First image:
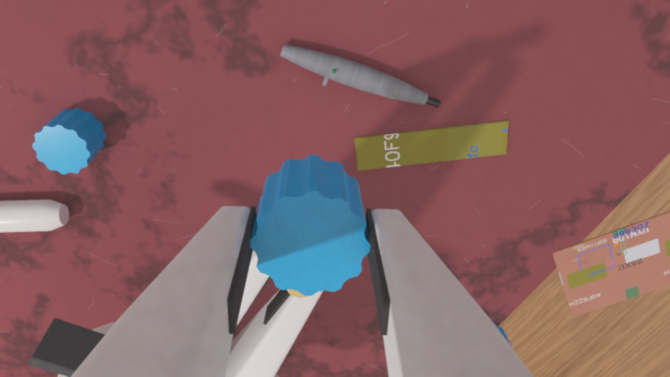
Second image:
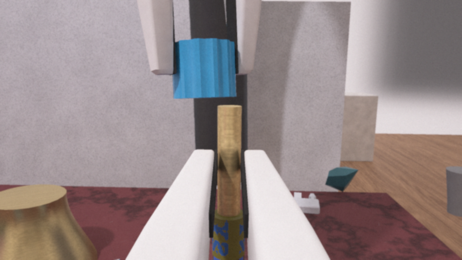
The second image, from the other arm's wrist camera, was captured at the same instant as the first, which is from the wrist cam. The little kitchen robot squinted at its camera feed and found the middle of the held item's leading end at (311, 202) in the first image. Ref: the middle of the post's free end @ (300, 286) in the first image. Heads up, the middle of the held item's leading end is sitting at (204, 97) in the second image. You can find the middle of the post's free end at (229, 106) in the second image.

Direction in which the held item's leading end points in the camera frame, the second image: [0.04, 1.00, 0.08]
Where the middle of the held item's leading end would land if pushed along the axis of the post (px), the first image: (311, 200)
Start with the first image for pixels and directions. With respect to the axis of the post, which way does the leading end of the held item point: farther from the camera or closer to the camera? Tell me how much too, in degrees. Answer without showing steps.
Farther, 5°
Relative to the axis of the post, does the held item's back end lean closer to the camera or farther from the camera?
Closer
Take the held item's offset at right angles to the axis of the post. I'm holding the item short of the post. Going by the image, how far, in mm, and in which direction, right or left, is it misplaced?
2.3 mm, right
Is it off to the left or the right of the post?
right
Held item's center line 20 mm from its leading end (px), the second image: (202, 45)
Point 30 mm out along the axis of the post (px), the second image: (230, 8)
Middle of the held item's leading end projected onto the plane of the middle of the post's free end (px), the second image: (204, 100)
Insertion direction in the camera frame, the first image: [-0.04, -0.48, 0.88]
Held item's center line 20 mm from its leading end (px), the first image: (310, 244)
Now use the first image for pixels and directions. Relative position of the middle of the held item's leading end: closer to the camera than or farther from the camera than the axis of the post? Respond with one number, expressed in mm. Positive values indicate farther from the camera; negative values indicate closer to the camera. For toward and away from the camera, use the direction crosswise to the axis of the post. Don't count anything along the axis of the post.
-26.3
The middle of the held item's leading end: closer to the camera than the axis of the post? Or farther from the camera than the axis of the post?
Closer
